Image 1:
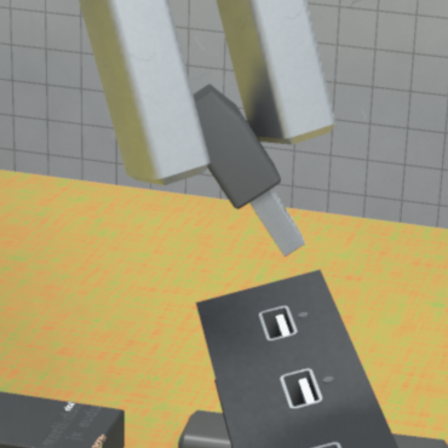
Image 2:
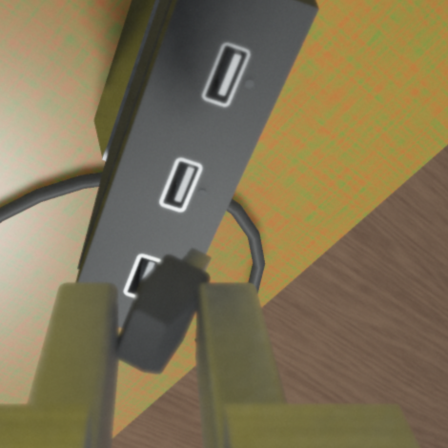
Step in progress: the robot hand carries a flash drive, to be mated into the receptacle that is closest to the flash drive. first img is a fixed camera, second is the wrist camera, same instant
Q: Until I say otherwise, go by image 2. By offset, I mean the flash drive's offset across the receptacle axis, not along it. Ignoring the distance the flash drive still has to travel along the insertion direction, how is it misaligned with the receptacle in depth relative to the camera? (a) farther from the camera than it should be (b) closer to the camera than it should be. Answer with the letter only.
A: a
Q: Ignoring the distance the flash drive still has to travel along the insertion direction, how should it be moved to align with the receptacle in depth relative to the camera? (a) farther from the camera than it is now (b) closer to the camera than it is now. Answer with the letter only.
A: b
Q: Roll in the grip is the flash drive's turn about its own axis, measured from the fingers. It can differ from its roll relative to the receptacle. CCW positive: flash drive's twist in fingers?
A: -21.2°
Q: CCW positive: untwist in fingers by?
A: +21.2°
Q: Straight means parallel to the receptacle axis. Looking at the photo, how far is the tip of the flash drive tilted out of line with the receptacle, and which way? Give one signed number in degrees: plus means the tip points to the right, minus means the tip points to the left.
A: 14.8°
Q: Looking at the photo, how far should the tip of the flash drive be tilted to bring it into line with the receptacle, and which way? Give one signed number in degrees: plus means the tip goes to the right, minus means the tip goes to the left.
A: -14.8°
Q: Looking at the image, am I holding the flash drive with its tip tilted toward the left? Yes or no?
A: No
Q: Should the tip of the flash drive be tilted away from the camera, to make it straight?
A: No
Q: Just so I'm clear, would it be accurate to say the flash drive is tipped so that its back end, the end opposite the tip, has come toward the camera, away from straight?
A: Yes
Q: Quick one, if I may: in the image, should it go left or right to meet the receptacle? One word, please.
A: left
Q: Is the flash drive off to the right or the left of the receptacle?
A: It's off to the right.
